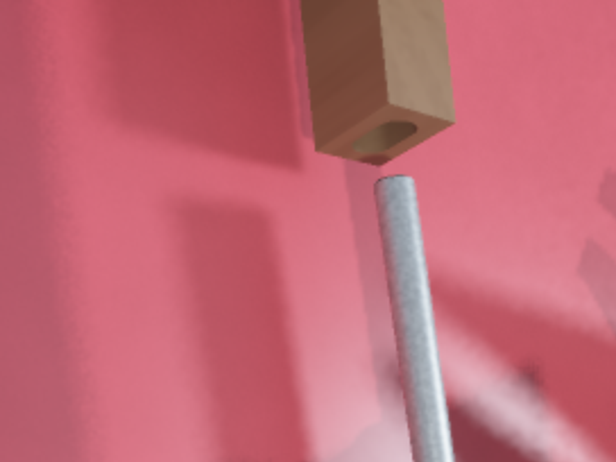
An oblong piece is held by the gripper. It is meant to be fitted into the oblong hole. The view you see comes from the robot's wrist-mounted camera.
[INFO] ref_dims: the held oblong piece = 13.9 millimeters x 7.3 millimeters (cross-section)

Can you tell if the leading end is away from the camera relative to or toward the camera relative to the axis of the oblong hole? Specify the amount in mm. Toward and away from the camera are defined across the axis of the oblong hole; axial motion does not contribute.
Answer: away, 0.7 mm
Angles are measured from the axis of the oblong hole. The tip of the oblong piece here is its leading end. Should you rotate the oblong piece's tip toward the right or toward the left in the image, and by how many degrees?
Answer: Toward the right, 2°
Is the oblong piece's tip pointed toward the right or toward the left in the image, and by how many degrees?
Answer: Toward the left, 2°
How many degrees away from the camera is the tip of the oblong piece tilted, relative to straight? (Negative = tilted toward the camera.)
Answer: -3°
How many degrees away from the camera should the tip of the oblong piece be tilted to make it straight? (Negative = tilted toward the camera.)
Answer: 3°
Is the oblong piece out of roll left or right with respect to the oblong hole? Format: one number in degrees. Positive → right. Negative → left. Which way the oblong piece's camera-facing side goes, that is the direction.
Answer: -41
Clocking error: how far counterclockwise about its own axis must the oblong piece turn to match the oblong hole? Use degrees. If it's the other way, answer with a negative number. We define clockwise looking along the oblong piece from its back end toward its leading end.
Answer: -41
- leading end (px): x=393, y=186
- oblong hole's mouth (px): x=384, y=137
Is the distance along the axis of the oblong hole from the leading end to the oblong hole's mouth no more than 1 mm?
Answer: no
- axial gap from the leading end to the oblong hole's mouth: 8.7 mm
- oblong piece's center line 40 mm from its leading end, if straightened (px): x=416, y=408
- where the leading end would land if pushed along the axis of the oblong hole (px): x=389, y=138
